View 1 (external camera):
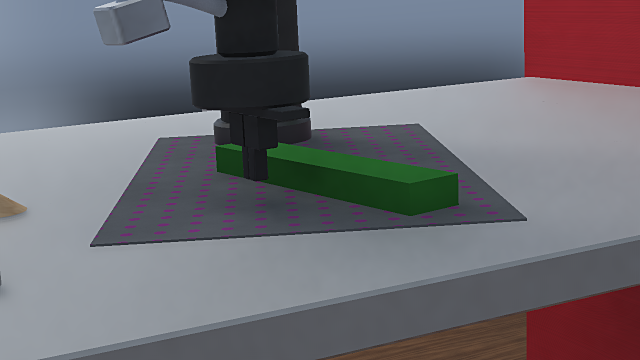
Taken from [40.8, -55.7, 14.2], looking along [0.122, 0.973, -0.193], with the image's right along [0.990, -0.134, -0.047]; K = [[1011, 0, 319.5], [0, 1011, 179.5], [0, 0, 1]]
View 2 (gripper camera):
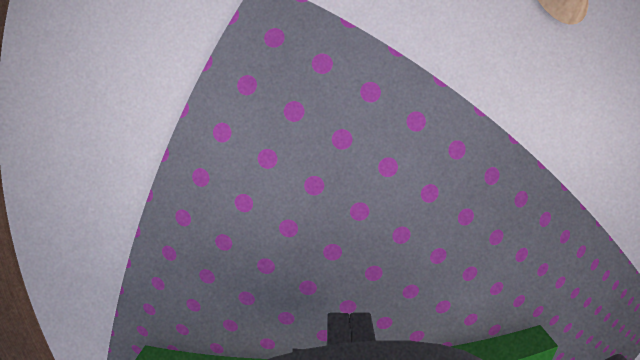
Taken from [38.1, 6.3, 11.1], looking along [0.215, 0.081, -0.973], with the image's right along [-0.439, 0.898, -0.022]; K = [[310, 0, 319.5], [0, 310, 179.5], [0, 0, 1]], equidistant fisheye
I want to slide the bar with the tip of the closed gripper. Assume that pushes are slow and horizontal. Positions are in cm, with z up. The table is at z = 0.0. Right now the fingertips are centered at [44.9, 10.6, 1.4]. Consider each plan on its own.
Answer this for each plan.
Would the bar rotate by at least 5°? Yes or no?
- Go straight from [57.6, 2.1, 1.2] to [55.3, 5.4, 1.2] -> No
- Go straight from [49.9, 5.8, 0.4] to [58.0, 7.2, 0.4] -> Yes
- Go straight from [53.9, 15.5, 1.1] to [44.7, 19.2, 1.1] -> Yes
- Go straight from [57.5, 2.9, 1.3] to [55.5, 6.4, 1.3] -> No
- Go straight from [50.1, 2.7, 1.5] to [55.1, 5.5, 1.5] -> Yes
